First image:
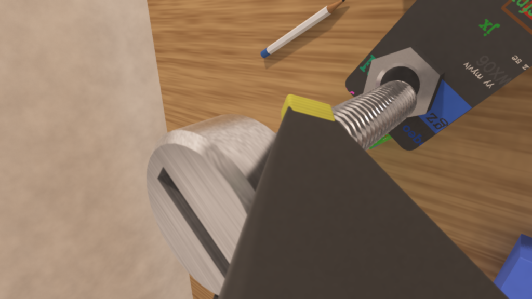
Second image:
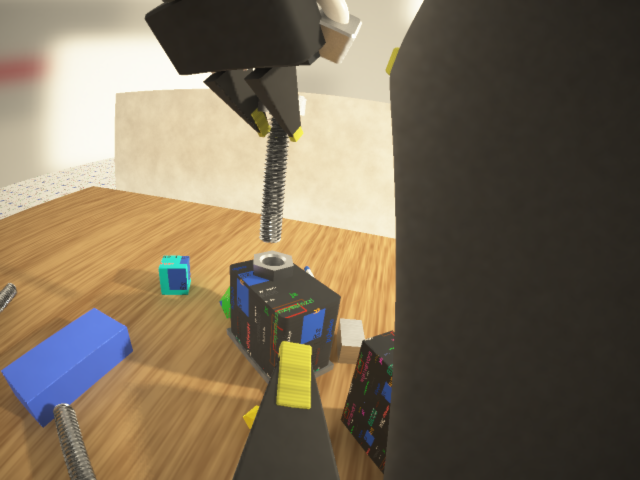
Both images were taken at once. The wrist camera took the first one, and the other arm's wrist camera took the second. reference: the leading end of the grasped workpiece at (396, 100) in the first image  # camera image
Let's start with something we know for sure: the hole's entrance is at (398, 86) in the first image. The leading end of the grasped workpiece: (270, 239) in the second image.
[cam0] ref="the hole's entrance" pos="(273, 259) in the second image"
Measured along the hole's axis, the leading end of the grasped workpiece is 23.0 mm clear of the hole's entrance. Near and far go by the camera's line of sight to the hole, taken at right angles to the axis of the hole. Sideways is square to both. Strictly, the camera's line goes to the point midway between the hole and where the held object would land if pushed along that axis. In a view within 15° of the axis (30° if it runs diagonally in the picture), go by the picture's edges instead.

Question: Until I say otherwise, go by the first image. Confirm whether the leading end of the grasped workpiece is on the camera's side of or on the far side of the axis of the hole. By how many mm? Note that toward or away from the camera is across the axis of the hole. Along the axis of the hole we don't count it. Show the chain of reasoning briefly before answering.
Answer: The first image: tip at (396, 100), hole at (398, 86)
The second image: tip at (270, 239), hole at (273, 259)
Let g be the gap along the axis, d the offset away from the first image's camera, and s the offset downward in the first image
s ≈ 5.8 mm
In the first image it looks 3.6 mm out along the axis: 0.33 g + 0.94 d - 0.04 s = 3.6
In the second image it looks 18.1 mm out along the axis: 0.9 g + 0.41 d - 0.16 s = 18.1
Solving: g = 23.0 mm, d = -4.0 mm
So: Camera's side, 4.0 mm
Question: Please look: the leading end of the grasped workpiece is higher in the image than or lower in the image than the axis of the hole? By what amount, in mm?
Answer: Lower, 5.8 mm
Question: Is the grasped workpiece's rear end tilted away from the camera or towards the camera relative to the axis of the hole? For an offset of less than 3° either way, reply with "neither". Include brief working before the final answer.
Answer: Tip at (396, 100)
50 mm back along its center line: (352, 126)
If it were straight, that would be at (352, 126)
The difference has a component of 0.0 px away from the camera
At about 2.43 px/mm, that's 0.0 / 2.43 = 0.0 mm
Its rear end leans asin(0.0 / 50) = 0° that way
So: neither
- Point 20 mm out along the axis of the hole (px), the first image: (385, 92)
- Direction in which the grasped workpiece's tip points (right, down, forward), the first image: [0.63, -0.32, 0.71]
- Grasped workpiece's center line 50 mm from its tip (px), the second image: (274, 184)
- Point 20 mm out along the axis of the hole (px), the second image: (274, 240)
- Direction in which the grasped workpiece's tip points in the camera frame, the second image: [-0.12, 0.92, 0.37]
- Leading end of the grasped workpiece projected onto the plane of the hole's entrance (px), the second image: (268, 262)
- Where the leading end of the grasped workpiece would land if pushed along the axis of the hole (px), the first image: (409, 91)
